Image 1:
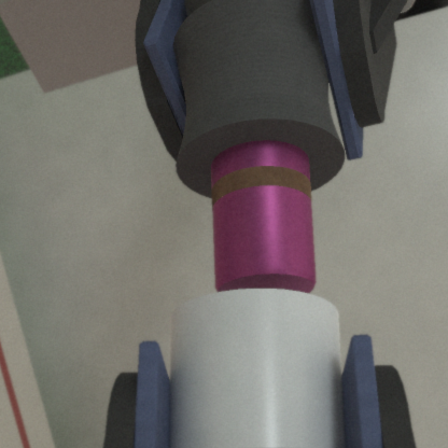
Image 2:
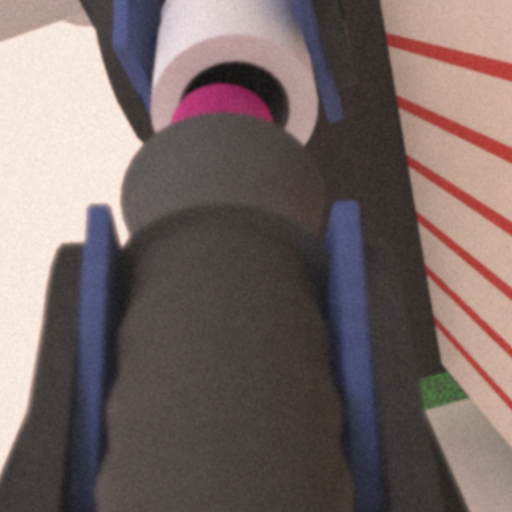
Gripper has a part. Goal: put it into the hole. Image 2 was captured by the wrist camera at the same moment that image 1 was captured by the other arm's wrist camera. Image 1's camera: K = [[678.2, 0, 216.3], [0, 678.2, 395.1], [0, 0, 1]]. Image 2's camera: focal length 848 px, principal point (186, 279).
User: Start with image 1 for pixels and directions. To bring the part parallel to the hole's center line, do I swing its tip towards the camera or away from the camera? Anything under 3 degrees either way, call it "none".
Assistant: towards
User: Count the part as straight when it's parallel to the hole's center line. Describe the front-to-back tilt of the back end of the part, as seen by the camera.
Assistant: Leaning toward the camera
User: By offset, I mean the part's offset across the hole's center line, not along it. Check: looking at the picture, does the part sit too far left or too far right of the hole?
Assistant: Too far right
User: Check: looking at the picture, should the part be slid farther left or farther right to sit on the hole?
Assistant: Farther left
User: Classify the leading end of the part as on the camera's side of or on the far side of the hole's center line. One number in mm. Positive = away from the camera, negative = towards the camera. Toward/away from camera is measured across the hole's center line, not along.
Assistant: -0.3
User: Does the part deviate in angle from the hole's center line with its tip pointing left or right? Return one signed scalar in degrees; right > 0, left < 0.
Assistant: 1
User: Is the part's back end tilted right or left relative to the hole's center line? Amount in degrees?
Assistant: 1 degree left
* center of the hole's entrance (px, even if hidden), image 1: (253, 319)
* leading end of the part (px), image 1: (265, 290)
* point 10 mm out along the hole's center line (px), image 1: (251, 244)
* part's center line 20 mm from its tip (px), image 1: (258, 140)
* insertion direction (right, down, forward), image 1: [0.01, 0.97, -0.22]
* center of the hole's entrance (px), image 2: (233, 112)
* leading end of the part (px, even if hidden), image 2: (221, 130)
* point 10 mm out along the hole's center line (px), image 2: (235, 157)
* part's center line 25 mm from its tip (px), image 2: (222, 252)
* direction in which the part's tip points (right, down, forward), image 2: [0.03, -0.62, 0.79]
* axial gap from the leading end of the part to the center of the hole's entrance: 3.7 mm
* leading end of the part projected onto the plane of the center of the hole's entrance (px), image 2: (221, 113)
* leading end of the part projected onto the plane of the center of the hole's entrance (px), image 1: (266, 318)
